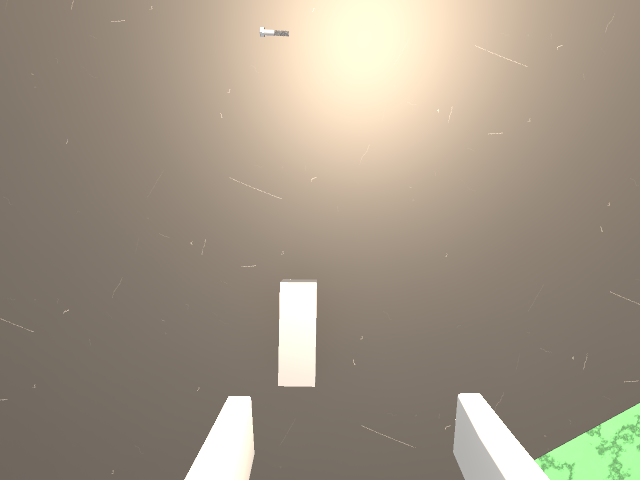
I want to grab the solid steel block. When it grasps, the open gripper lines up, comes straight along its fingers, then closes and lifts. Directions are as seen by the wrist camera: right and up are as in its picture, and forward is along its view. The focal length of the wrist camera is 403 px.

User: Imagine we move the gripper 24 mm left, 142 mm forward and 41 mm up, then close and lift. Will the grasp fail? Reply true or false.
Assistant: true

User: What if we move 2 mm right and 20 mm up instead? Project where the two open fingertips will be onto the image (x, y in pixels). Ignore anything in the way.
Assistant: [260, 365] and [462, 363]

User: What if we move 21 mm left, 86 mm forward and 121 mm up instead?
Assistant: [240, 125] and [361, 124]

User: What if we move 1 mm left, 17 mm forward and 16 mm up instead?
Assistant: [259, 361] and [438, 359]

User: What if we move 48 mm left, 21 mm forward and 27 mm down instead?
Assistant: [133, 473] and [307, 472]

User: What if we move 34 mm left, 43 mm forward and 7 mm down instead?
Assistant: [190, 395] and [342, 393]

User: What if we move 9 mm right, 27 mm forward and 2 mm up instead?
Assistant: [287, 388] and [454, 386]

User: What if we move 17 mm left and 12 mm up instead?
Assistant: [199, 389] and [401, 387]

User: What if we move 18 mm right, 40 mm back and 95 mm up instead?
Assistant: [302, 84] and [595, 81]
